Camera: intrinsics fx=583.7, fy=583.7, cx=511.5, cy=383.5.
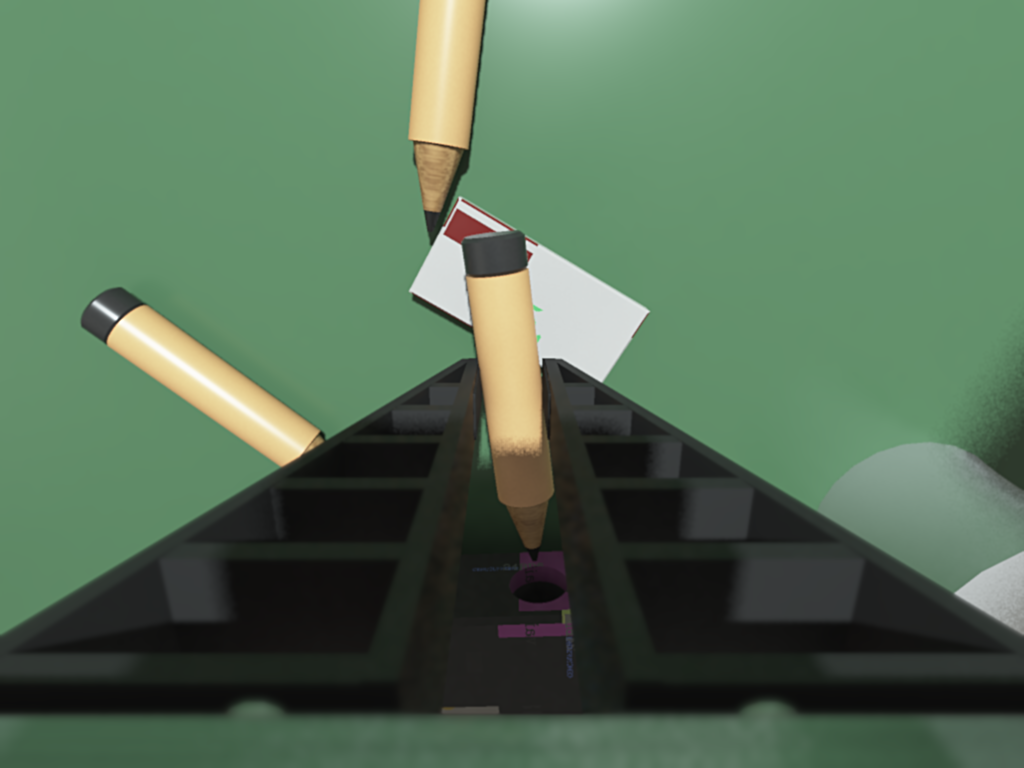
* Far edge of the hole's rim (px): x=537, y=565
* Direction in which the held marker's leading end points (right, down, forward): [0.12, 0.94, 0.31]
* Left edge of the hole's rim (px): x=509, y=585
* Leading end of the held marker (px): x=534, y=560
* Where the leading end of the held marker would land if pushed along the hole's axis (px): x=535, y=581
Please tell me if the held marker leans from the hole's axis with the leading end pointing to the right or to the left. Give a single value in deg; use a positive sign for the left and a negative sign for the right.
-4
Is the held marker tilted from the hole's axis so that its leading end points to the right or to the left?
Right
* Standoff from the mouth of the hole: 7 mm
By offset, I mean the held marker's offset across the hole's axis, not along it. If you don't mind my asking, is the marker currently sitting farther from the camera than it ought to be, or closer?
farther
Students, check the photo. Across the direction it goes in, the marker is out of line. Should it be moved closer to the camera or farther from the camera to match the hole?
Closer
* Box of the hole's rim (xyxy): [509, 565, 567, 603]
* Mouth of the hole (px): x=538, y=583
